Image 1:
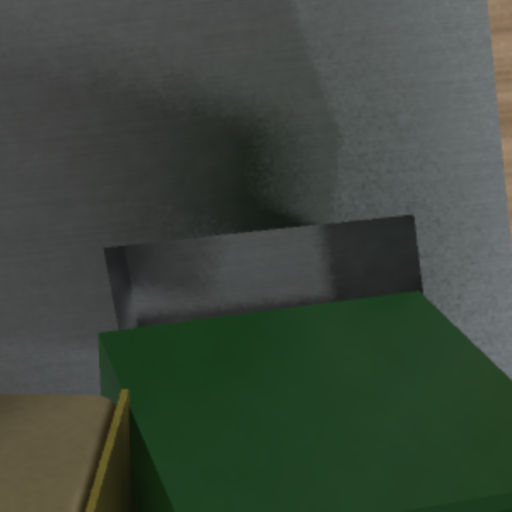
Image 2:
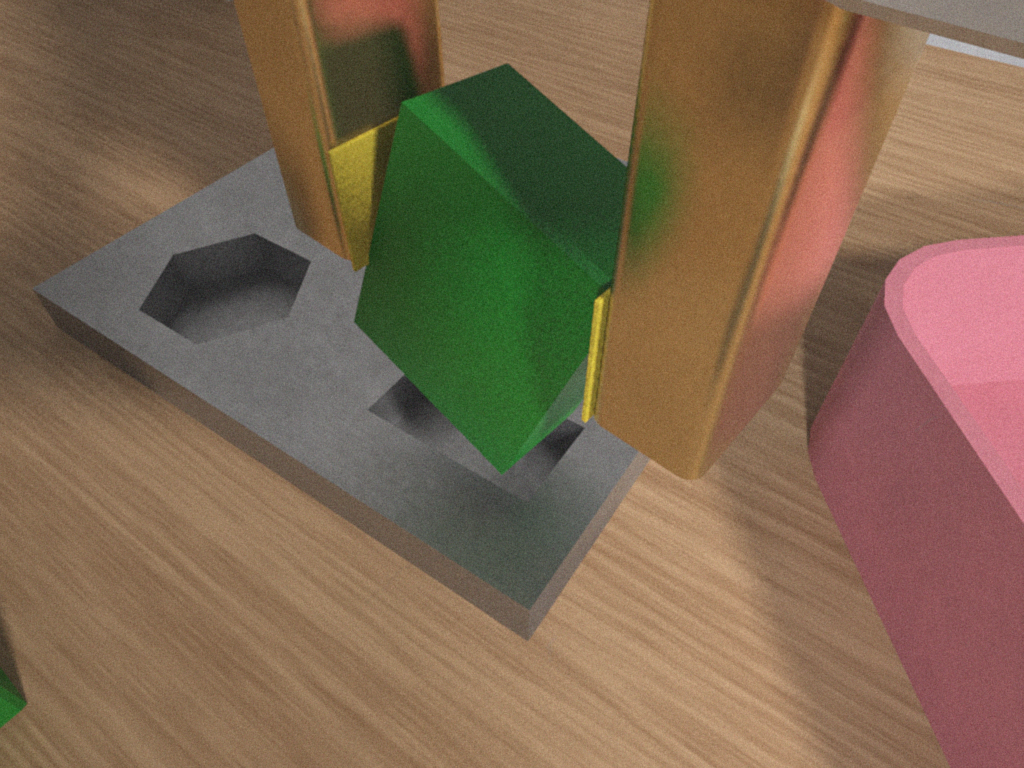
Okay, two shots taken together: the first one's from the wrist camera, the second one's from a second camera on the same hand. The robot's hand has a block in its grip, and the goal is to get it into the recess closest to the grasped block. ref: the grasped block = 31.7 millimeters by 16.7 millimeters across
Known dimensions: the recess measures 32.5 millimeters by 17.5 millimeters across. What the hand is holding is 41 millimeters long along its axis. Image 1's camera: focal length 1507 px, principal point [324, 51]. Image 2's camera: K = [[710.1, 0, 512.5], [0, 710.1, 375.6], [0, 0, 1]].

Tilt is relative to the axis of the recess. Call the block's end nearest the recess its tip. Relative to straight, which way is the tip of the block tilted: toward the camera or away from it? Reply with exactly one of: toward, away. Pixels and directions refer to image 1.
away

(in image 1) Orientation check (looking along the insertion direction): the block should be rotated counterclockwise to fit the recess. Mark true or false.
True

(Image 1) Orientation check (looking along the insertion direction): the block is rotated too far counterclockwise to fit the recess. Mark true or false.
False

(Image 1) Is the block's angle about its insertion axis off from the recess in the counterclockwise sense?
No.

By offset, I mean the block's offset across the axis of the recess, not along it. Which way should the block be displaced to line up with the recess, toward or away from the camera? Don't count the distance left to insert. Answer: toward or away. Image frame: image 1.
toward

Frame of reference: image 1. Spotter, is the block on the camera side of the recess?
No

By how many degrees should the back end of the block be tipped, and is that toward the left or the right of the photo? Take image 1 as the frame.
18.0°, toward the left.

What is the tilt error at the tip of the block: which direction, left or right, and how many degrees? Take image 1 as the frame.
Left, 18.0°

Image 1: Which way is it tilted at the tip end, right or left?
left
